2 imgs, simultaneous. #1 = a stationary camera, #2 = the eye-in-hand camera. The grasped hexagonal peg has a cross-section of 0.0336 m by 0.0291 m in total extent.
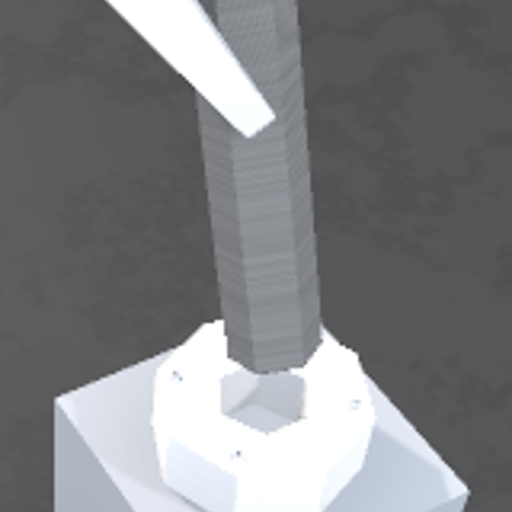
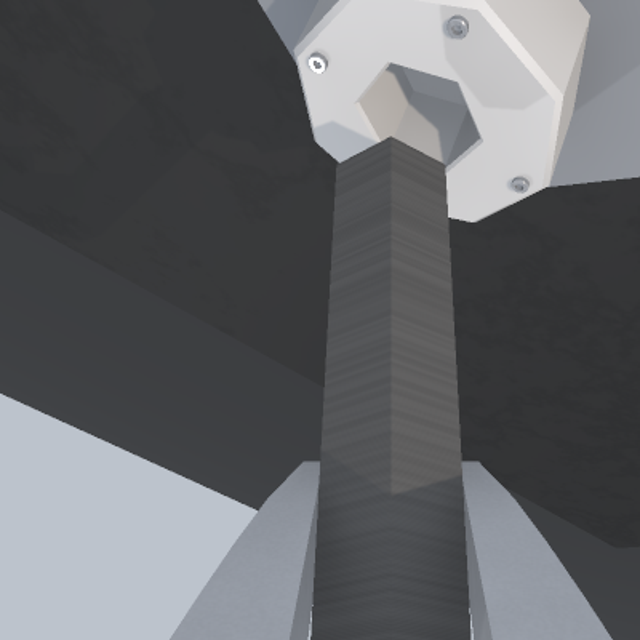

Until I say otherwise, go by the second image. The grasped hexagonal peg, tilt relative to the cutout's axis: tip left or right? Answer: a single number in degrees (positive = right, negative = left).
-15
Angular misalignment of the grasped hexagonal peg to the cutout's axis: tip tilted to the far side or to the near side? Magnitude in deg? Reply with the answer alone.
far side, 15°
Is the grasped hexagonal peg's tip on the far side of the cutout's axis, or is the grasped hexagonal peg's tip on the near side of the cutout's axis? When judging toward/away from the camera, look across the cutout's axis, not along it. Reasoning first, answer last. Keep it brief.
The second image: tip at [391, 188], cutout at [418, 122]
The first image: tip at [275, 352], cutout at [264, 394]
Let g be the gap along the axis, d the offset away from the second image's camera, and s the offset to the right in the second image
s ≈ 0.0 mm
In the second image it looks 17.9 mm out along the axis: 0.72 g + 0.69 d = 17.9
In the first image it looks 1.1 mm across the axis (right is positive): 1.0 d + 0.05 s = 1.1
Solving: g = 23.8 mm, d = 1.1 mm
Answer: far side
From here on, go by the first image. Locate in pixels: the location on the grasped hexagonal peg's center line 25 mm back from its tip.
[269, 290]
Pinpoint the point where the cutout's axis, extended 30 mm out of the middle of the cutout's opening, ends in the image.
[274, 340]
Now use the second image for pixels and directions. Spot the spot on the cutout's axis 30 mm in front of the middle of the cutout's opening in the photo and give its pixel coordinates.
[384, 203]
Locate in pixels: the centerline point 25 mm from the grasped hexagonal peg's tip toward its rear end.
[391, 253]
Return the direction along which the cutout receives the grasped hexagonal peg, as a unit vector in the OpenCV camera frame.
[0.32, -0.90, 0.31]
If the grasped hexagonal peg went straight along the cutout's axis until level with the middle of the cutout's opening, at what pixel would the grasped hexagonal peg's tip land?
[417, 125]
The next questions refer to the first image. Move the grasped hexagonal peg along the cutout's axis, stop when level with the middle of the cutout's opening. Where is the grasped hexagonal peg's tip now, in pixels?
[267, 395]
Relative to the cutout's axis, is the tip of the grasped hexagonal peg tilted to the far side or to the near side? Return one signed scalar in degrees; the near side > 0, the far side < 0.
16
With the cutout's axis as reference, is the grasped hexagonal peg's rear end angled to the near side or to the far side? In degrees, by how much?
far side, 16°
